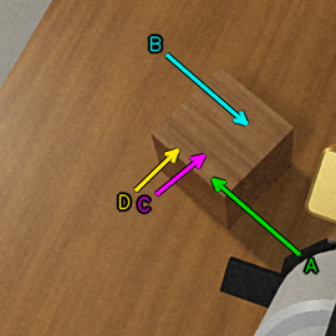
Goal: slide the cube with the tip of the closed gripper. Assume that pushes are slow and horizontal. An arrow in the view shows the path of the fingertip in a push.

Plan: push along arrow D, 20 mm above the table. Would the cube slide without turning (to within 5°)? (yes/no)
no
